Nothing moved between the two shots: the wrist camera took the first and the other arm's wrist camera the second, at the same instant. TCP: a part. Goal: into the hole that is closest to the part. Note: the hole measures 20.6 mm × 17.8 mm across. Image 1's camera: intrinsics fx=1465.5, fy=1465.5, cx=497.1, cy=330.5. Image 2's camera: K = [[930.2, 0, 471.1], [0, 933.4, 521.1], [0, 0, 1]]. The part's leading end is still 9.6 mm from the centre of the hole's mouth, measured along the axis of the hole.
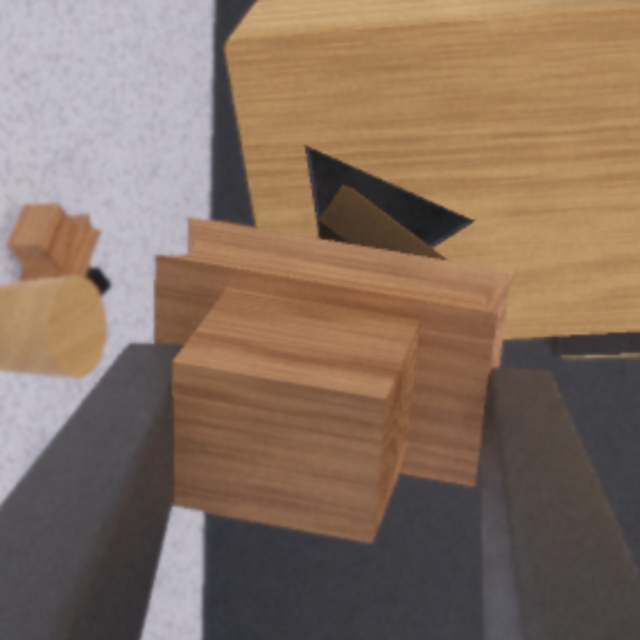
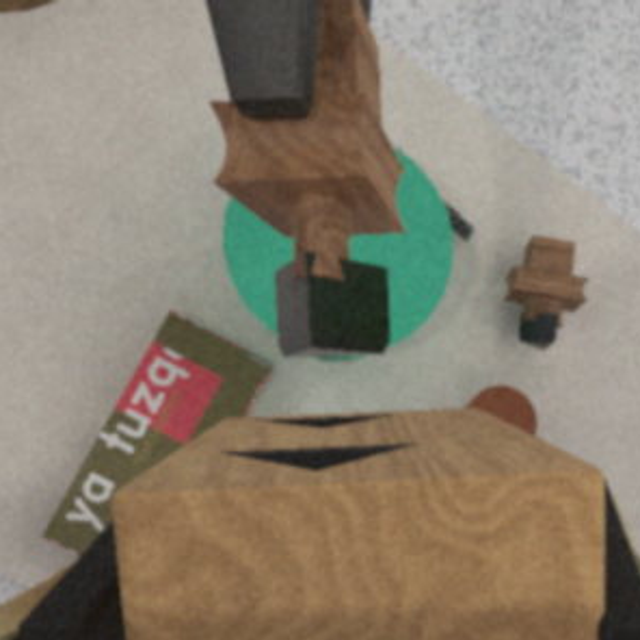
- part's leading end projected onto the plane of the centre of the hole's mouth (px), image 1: [391, 220]

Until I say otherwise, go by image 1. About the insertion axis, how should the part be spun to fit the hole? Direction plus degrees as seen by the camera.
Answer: CCW 12°

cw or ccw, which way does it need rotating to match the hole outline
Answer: ccw
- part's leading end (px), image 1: [382, 253]
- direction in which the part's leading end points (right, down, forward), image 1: [0.14, -0.44, 0.89]

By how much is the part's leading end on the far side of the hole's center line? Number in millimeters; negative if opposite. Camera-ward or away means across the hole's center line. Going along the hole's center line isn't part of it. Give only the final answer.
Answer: -1.7

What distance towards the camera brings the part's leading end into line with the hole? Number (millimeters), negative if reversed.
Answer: -1.7
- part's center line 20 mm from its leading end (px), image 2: [321, 207]
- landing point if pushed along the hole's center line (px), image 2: [330, 422]
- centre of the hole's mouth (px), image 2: [326, 420]
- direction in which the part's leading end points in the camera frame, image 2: [0.03, 1.00, 0.09]

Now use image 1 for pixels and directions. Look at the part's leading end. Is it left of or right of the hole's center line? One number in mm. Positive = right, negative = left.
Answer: 2.2

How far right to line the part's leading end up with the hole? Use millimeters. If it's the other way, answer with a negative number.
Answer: -2.2
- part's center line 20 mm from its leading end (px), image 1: [340, 331]
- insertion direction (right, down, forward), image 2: [0.03, 0.98, 0.19]
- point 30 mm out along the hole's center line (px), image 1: [334, 343]
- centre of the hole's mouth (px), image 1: [370, 228]
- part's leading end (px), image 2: [326, 353]

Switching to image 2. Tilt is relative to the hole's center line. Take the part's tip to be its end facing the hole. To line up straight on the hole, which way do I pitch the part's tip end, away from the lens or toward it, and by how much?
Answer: Away from the lens, 6°

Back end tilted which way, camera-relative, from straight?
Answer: Away from the camera.
